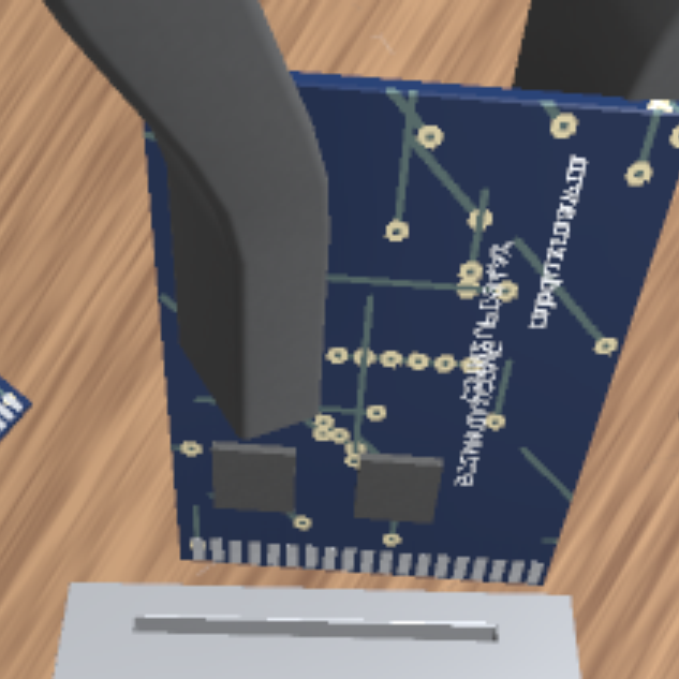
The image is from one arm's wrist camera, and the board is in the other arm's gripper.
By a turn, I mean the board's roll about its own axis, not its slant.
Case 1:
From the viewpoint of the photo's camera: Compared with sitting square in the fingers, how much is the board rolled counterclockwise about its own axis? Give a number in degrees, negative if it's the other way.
-30
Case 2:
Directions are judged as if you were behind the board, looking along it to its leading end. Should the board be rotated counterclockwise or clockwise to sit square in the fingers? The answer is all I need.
counterclockwise
